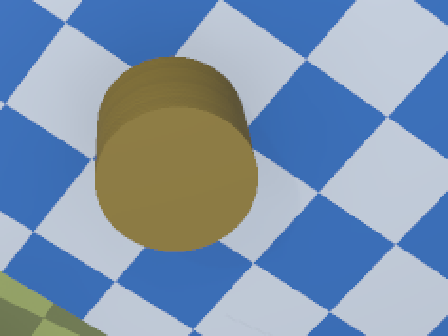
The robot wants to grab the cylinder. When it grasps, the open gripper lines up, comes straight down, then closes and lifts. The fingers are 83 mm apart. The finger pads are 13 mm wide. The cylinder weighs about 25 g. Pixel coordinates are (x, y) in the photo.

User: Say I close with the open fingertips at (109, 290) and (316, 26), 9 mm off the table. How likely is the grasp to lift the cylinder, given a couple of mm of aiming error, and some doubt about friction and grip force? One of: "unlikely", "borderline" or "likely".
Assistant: likely
